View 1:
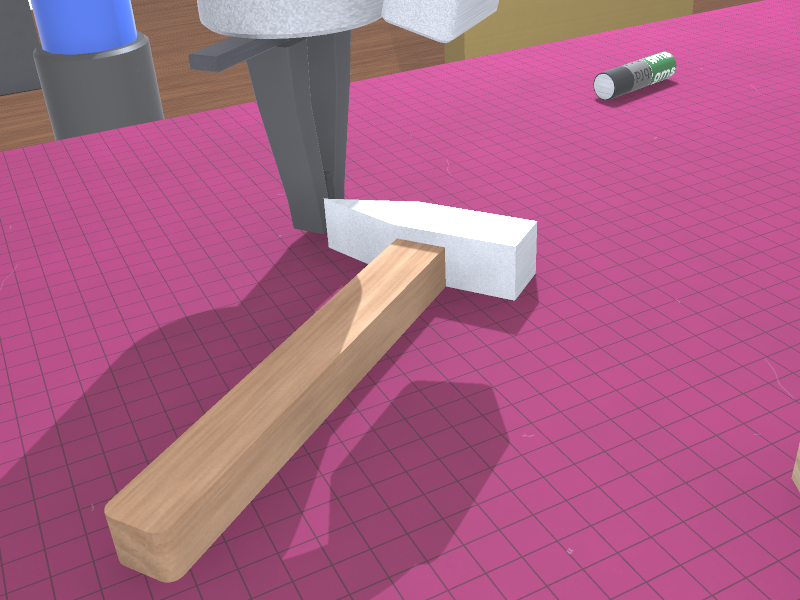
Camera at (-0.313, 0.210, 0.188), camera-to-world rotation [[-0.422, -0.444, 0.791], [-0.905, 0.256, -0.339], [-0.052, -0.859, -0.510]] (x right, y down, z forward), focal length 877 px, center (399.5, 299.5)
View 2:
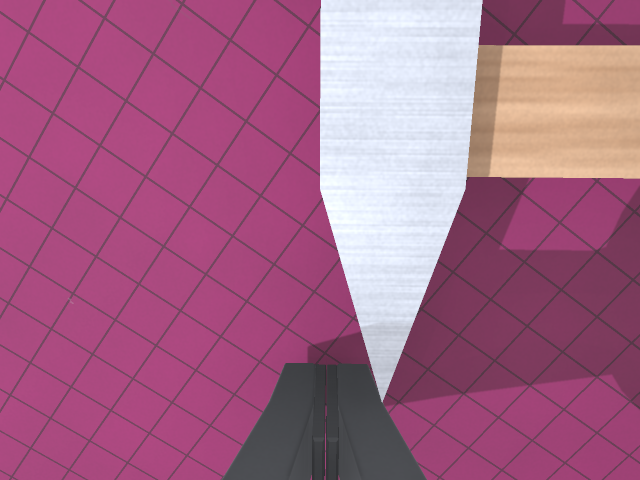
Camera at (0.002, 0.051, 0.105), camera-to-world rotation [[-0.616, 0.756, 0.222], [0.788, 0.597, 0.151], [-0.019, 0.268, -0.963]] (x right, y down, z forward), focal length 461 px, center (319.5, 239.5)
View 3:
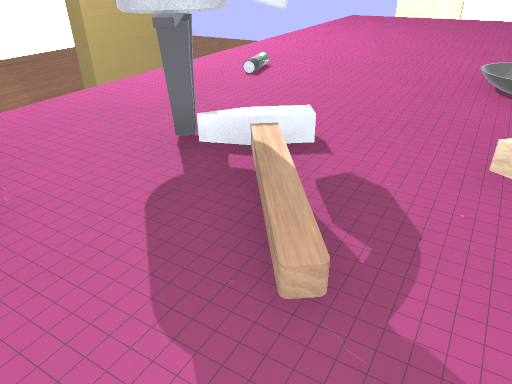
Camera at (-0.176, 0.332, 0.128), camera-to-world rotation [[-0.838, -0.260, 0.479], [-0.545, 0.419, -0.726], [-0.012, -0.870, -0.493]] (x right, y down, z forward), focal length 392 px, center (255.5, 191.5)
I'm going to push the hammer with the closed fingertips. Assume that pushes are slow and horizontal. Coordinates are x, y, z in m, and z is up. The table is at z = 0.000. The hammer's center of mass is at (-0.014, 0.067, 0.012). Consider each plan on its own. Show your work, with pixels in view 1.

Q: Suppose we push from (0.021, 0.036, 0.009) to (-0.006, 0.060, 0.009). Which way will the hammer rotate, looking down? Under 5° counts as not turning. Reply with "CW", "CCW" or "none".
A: Center of mass: (429, 256)
Path: (454, 216) to (435, 251)
The line of the push goes through the center of mass.
That leaves almost no lever to turn it.
Answer: none

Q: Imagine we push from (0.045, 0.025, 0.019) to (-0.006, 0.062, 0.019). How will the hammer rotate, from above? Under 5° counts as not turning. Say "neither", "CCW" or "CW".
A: Center of mass: (429, 256)
Path: (452, 175) to (431, 232)
The line of the push goes through the center of mass.
That leaves almost no lever to turn it.
Answer: neither

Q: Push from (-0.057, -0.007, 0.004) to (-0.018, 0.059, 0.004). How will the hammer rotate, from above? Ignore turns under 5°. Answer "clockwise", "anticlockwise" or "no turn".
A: Center of mass: (429, 256)
Path: (632, 272) to (451, 272)
The line of the push goes through the center of mass.
That leaves almost no lever to turn it.
Answer: no turn
